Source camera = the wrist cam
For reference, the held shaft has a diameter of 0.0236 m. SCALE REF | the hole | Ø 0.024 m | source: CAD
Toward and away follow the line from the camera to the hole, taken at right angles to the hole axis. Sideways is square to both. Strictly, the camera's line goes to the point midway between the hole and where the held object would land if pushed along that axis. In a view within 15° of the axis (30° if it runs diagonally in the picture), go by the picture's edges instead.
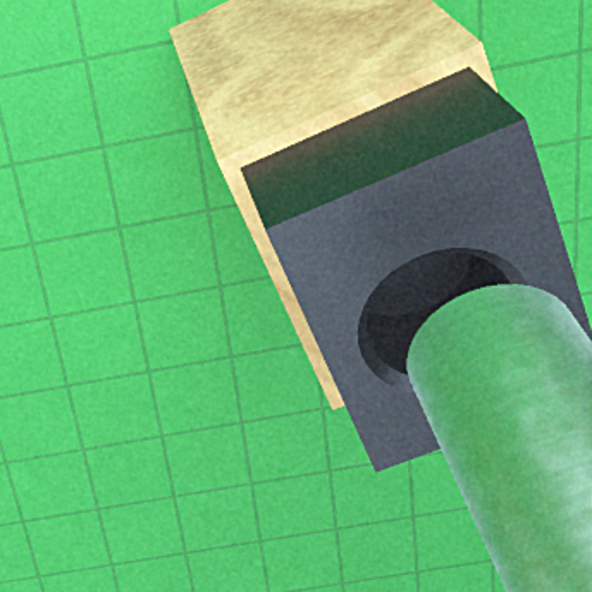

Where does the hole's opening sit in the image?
(444, 323)
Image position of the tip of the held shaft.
(491, 352)
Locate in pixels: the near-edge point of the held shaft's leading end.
(456, 297)
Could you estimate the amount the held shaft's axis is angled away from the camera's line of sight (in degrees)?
43°
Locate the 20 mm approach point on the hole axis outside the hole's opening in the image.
(490, 397)
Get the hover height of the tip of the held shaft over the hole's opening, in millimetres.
19.9 mm
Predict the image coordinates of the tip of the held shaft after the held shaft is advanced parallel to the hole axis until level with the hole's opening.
(444, 282)
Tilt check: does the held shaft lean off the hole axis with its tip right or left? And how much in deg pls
right, 2°
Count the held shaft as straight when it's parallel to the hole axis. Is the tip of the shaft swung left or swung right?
It's swung right.
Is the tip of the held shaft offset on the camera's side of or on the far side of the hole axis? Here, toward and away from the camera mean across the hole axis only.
camera's side
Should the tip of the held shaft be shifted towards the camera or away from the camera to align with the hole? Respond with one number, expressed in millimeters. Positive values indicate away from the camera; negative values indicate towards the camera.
7.1
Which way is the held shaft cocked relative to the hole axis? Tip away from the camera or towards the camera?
towards
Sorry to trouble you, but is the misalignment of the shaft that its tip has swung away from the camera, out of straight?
No
